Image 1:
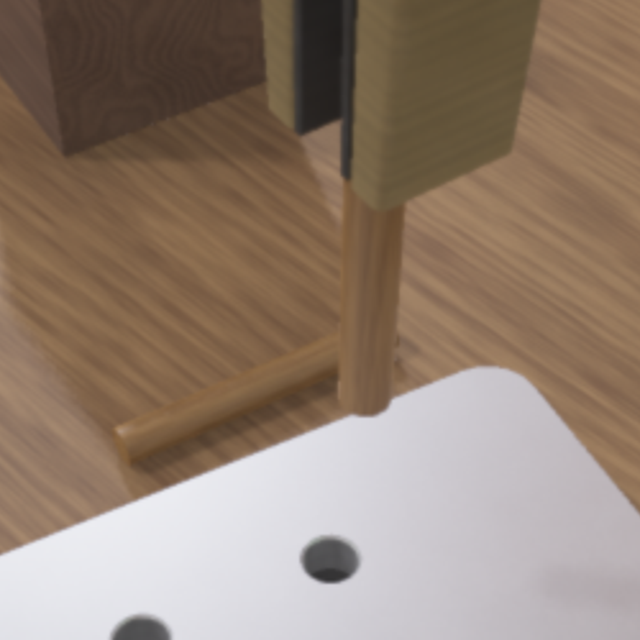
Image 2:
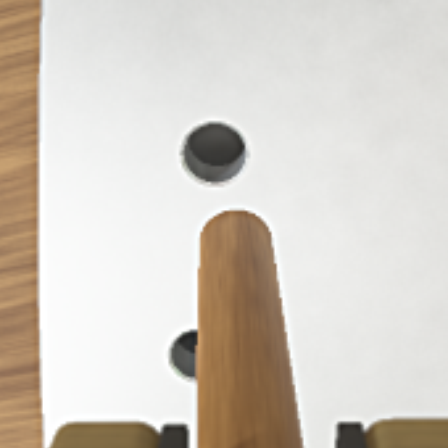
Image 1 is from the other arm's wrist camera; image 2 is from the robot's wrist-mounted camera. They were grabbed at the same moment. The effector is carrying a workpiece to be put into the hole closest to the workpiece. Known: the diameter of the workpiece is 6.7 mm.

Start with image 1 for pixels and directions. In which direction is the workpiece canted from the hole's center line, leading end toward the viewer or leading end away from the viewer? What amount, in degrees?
away, 3 degrees
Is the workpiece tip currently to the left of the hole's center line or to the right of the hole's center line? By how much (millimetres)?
right, 3.9 mm
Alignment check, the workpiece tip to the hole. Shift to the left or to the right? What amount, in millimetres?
left, 3.9 mm
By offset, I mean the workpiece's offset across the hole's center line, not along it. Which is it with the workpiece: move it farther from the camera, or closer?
Move it farther from the camera, 1.5 mm.
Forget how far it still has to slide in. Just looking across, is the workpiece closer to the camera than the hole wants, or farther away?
closer
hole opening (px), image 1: (330, 559)
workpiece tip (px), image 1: (365, 396)
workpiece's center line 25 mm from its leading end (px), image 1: (372, 248)
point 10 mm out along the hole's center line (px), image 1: (331, 515)
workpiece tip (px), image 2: (235, 243)
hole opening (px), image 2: (214, 154)
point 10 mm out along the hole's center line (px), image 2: (211, 179)
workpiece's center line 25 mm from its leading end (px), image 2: (246, 399)
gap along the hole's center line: 35.3 mm
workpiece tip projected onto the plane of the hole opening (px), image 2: (241, 136)
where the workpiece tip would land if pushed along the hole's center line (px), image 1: (357, 568)
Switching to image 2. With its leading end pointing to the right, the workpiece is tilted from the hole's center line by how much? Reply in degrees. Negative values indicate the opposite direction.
-3
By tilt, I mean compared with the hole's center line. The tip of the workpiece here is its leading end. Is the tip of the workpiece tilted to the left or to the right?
The tip is tilted to the left.
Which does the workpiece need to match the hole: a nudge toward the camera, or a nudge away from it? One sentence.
It needs a nudge away from the camera.
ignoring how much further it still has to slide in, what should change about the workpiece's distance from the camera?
make it farther
